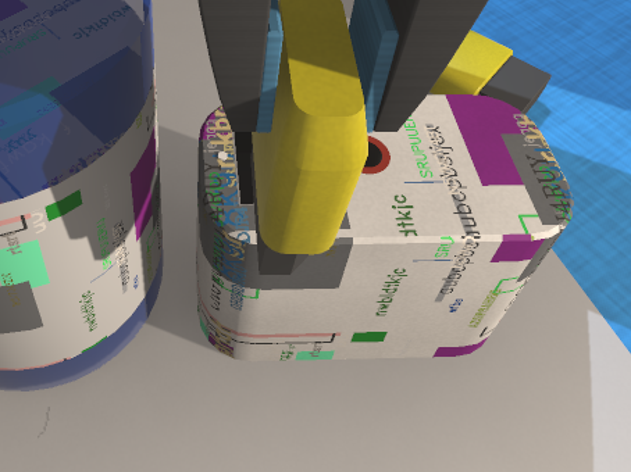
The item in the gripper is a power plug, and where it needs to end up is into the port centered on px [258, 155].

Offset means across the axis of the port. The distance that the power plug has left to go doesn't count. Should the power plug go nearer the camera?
No

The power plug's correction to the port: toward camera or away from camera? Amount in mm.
Away from camera, 20.3 mm.

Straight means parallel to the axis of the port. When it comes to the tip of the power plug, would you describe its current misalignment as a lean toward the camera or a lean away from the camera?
Away

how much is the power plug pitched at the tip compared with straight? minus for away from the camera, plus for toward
-4°

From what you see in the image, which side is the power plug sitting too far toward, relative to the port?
The right

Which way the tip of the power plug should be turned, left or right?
It should be turned to the right.

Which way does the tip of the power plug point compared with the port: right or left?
Left

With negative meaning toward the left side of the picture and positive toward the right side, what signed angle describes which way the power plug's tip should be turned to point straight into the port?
+2°
